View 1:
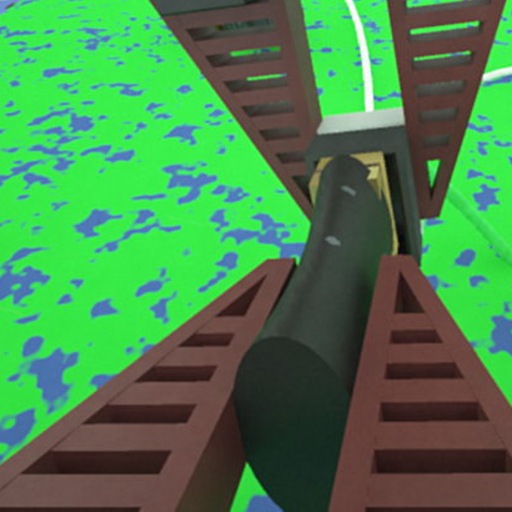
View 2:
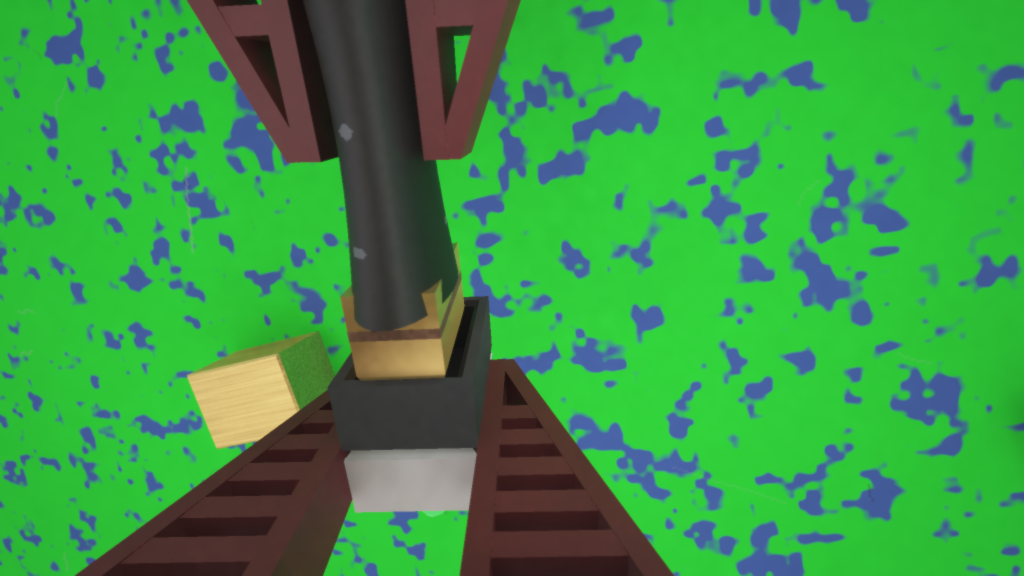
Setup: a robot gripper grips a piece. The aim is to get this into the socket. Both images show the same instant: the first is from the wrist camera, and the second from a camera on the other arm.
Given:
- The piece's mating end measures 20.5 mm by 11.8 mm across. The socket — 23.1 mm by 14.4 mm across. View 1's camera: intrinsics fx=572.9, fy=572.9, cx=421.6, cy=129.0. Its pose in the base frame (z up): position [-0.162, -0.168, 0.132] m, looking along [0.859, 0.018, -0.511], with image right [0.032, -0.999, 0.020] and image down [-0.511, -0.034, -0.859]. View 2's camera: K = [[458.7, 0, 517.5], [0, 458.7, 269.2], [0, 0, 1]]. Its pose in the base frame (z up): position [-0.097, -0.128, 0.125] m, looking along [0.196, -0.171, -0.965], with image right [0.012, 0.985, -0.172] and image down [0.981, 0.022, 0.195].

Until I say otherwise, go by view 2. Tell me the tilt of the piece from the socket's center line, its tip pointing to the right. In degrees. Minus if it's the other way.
1

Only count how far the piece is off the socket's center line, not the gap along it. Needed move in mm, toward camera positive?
-3.1 mm

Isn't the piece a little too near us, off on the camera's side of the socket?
Yes

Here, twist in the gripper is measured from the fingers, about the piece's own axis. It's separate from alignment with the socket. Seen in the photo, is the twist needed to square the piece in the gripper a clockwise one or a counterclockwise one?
It's a clockwise twist.

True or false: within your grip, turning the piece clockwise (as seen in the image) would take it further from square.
False
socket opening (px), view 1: (364, 213)
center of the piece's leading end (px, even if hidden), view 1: (361, 199)
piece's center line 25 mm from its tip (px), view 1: (342, 274)
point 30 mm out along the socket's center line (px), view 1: (340, 310)
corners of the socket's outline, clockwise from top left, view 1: (318, 164), (391, 156), (408, 258), (339, 265)
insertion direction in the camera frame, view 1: [0.03, -0.36, 0.93]
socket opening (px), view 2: (421, 333)
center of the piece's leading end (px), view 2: (418, 342)
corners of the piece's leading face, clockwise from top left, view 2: (398, 315), (462, 312), (444, 377), (361, 380)
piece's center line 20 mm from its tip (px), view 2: (399, 215)
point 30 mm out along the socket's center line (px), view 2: (396, 140)
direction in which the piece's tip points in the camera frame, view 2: [0.05, 0.93, 0.36]
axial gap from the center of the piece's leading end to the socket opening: 0.2 mm
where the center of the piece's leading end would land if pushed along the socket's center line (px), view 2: (418, 343)
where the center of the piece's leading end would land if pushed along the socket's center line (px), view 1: (361, 199)
